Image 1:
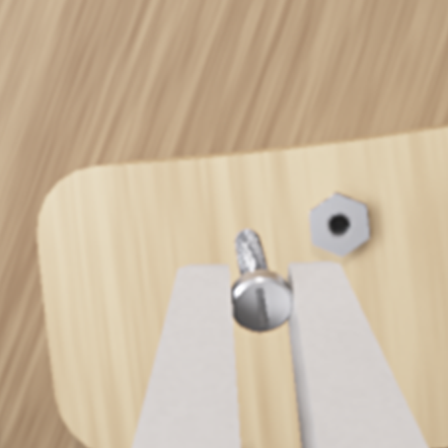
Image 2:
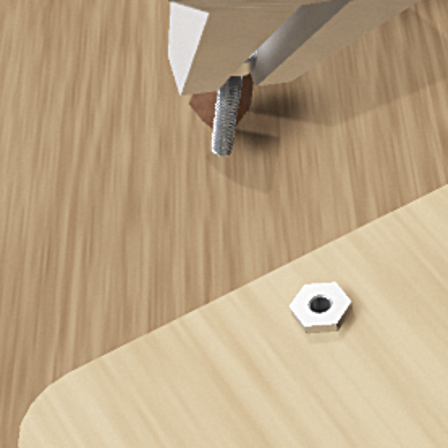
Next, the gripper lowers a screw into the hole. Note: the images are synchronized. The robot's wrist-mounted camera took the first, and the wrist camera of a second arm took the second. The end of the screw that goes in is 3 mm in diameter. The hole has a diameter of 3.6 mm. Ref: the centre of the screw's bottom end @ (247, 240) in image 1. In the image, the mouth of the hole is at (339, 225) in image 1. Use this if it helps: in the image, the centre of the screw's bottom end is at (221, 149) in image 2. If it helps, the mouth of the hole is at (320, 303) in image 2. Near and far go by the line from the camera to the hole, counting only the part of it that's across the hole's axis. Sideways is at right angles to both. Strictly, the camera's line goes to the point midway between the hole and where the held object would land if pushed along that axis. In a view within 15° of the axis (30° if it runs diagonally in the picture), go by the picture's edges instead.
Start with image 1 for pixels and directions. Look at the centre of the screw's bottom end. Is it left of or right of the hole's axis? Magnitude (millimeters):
left, 8.0 mm

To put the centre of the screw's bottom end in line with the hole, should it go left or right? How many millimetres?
right, 8.0 mm

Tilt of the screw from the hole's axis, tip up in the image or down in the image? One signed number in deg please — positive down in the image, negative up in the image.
-9

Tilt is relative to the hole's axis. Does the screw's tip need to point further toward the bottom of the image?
Yes

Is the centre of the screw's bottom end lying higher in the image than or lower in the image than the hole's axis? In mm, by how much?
higher, 3.8 mm

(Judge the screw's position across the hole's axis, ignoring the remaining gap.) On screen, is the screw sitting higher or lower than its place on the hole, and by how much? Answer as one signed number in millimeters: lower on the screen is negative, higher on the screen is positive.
+3.8 mm

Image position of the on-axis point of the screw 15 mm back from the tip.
(258, 288)

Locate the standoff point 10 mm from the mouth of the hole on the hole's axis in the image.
(334, 235)

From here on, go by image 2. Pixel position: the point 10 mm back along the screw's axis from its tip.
(228, 99)

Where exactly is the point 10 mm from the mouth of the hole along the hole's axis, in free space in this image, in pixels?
(311, 266)

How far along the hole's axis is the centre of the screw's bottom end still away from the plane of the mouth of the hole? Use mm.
37.1 mm

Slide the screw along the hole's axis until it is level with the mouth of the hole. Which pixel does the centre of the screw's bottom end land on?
(267, 307)

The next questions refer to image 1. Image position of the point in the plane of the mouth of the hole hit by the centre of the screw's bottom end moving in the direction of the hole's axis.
(288, 202)

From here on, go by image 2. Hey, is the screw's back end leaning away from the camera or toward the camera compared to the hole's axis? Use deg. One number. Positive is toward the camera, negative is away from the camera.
6

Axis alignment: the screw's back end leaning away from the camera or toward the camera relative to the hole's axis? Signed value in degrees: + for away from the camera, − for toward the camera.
-6
